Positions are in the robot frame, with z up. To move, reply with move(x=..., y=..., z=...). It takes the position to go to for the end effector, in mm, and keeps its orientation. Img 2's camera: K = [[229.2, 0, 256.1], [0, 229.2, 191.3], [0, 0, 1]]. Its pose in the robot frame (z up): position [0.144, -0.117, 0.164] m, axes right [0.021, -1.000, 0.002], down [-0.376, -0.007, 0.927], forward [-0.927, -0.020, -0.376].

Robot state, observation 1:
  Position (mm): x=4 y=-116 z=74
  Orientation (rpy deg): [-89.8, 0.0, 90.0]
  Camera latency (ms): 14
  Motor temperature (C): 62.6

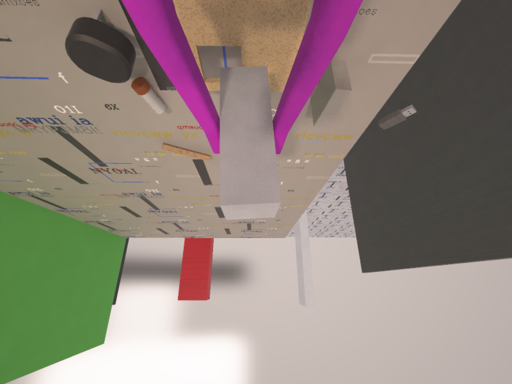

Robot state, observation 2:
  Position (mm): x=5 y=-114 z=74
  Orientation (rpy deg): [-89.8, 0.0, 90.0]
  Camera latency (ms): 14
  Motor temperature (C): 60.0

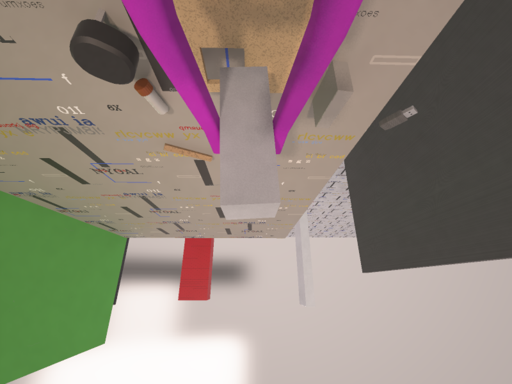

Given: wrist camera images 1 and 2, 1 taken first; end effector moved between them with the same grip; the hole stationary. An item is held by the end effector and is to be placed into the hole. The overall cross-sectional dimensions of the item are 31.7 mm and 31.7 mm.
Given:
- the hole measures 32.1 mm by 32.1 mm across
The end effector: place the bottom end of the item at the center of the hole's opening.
move(x=1, y=-98, z=51)
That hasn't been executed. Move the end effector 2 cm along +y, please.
move(x=5, y=-94, z=74)
